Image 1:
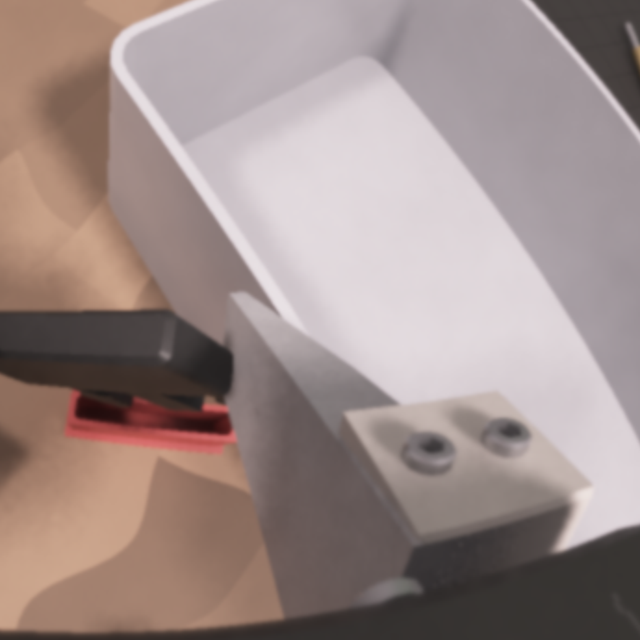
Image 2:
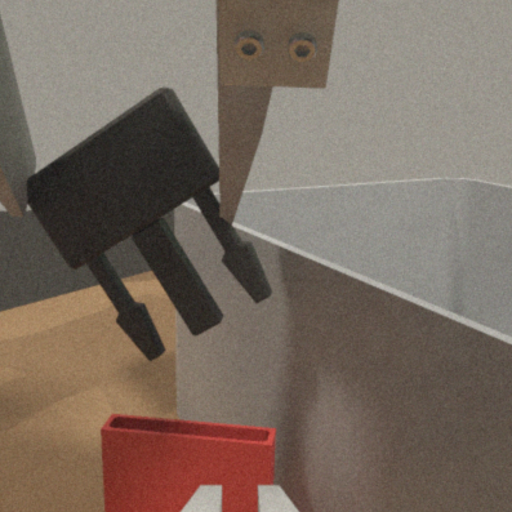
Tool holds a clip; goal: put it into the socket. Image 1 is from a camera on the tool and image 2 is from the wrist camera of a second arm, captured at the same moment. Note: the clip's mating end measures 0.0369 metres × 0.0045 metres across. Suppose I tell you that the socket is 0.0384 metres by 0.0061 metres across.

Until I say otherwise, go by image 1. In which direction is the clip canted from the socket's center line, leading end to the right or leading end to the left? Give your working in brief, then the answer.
Leading end at (188, 400)
30 mm back along its center line: (110, 366)
If it were straight, that would be at (214, 379)
The difference has a component of 100.8 px to the left
At about 6.29 px/mm, that's 100.8 / 6.29 = 16.0 mm
Its rear end leans asin(16.0 / 30) = 32° that way, so its leading end points to the right
Answer: right

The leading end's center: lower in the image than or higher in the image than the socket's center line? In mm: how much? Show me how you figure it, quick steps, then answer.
Leading end at (188, 400), socket at (154, 416)
Gap along the axis ≈ 25.5 mm
Pushed straight in, it lands at (174, 412)
Its miss has a component of 4.1 px toward the top of the picture
Scale that way ≈ 4.06 px/mm
Offset = 4.1 / 4.06 = 1.0 mm
Answer: higher, 1.0 mm

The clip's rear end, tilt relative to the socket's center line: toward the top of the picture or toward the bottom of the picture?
up

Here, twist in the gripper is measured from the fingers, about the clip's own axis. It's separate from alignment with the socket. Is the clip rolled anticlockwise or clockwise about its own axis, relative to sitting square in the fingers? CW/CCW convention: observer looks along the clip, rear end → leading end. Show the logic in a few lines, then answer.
Across its leading end, its midline runs from (187, 411) to (190, 390)
Square in the fingers, that would run from (189, 411) to (188, 390)
So it's rolled about 12° clockwise
Answer: clockwise

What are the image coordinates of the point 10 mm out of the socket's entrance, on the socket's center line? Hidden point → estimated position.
(158, 413)

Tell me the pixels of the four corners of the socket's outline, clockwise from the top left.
(76, 394), (234, 412), (231, 436), (73, 418)

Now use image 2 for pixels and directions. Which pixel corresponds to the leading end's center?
(209, 327)

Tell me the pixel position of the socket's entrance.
(188, 428)

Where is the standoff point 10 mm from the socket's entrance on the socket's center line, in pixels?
(188, 390)

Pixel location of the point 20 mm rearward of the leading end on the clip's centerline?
(162, 252)

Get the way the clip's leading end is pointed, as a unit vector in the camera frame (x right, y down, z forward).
[0.51, 0.84, 0.19]

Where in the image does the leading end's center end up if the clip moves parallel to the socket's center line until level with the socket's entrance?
(209, 427)
